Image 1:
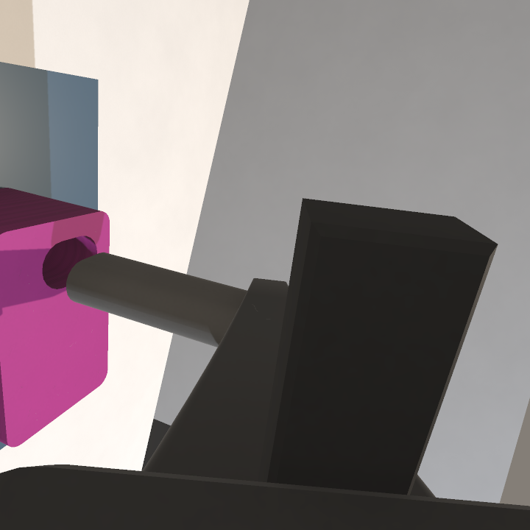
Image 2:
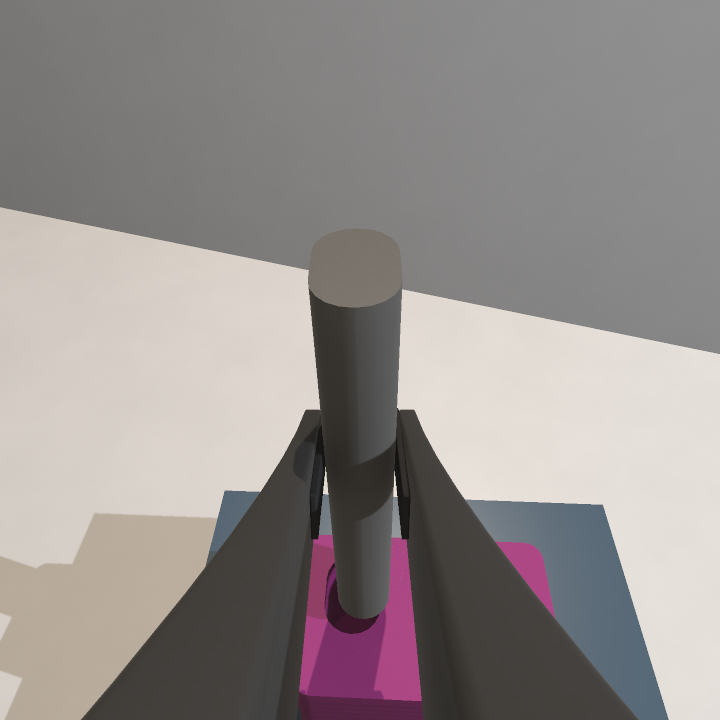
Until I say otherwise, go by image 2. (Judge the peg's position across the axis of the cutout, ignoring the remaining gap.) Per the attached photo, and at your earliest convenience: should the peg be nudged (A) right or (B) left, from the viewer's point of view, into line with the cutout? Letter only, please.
B
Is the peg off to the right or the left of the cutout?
It's off to the right.
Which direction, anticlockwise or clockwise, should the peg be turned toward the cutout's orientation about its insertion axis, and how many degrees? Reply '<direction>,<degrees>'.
clockwise,3
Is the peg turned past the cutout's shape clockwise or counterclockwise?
counterclockwise
